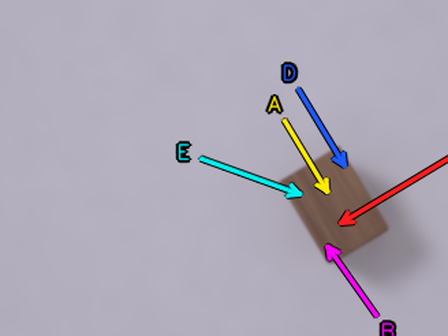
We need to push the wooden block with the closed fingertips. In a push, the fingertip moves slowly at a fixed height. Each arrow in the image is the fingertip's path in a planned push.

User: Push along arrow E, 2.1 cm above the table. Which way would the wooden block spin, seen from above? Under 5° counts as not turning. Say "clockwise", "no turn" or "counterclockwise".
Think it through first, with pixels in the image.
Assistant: The push goes from (201, 158) to (299, 194).
In the image, it goes mostly right.
The center of mass is at (336, 208).
The push's line passes through the center of mass.
Pushing right, through the center of mass, slides it with almost no turn.
Answer: no turn
